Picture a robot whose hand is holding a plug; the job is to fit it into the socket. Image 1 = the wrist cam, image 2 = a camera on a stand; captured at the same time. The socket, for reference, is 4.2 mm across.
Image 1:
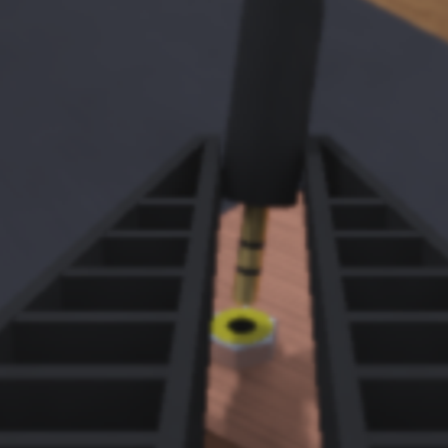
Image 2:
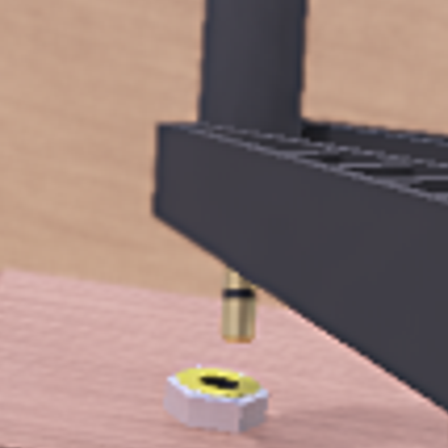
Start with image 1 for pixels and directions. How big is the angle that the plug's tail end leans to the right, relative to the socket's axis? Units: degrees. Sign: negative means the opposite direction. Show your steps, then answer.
Bottom at [243, 303]
30 mm back along its center line: [274, 77]
If it were straight, that would be at [242, 94]
The difference has a component of 33.4 px to the right
At about 8.08 px/mm, that's 33.4 / 8.08 = 4.1 mm
Its tail end leans asin(4.1 / 30) = 8° that way, so its bottom points to the left
Final answer: 8

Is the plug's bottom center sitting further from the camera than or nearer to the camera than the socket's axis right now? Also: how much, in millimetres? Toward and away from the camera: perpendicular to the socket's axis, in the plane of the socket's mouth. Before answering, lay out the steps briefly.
Image 1: bottom at [243, 303], socket at [241, 326]
Image 2: bottom at [237, 342], socket at [218, 382]
Let g be the gap along the axis, d the offset away from image 1's camera, and s the offset to the right in image 1
s ≈ 0.3 mm
In image 1 it looks 3.0 mm out along the axis: 0.82 g + 0.57 d = 3.0
In image 2 it looks 1.2 mm across the axis (right is positive): -0.63 d + 0.78 s = 1.2
Solving: g = 4.7 mm, d = -1.5 mm
Final answer: Nearer, 1.5 mm

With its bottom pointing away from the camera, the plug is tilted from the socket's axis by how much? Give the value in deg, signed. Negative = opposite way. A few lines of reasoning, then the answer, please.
If it were straight, the plug would be seen about 56° from end-on
It's seen about 74° from end-on
Its tail end leans 74 - 56 = 18° further from the camera, so its bottom points nearer to the camera
Final answer: -18
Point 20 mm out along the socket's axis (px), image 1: [240, 195]
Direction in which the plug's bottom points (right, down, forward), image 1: [-0.13, 0.98, 0.16]
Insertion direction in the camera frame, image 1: [0.00, 0.89, 0.46]
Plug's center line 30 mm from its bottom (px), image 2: [254, 37]
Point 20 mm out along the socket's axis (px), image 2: [246, 188]
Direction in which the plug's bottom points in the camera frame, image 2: [-0.06, 1.00, 0.00]
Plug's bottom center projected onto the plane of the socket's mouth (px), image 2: [230, 387]
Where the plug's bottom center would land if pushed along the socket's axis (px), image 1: [244, 332]

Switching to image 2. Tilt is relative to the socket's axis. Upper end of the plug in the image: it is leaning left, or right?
left

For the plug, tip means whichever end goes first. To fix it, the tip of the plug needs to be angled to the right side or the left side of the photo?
It needs to be angled to the left side.

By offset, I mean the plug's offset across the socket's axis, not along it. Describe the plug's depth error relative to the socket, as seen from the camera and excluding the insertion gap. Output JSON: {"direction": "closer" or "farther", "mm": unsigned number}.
{"direction": "closer", "mm": 1.0}
